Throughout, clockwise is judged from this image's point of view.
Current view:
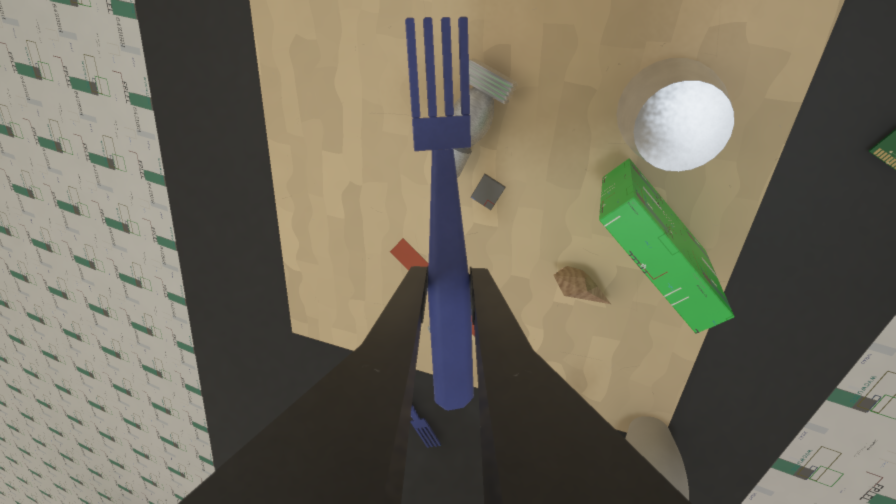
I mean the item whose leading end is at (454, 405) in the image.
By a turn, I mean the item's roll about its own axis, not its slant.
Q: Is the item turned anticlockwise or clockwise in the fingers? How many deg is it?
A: anticlockwise, 14°
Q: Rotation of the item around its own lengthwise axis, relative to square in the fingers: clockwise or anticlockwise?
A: anticlockwise
